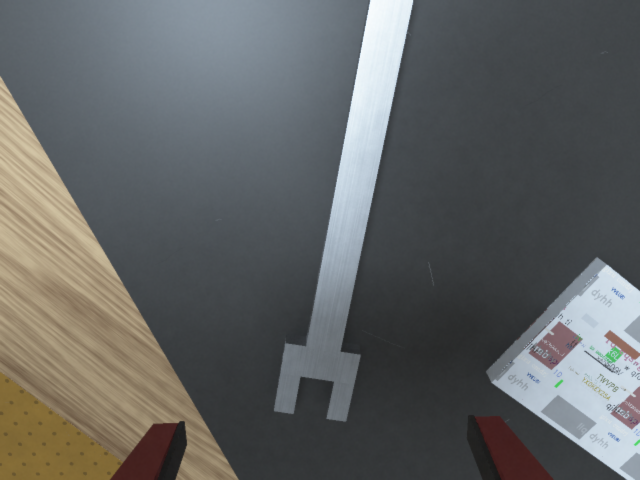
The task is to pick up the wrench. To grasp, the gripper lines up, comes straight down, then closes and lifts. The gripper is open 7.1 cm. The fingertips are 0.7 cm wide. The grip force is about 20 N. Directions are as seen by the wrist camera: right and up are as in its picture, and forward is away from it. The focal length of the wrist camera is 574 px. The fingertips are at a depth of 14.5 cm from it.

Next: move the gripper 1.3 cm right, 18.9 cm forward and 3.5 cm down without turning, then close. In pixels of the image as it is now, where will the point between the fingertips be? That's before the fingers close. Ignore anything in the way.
(344, 382)

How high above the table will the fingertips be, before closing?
0.4 cm

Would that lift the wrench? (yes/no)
no

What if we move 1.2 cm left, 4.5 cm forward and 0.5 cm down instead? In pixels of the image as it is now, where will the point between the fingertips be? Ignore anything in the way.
(289, 399)
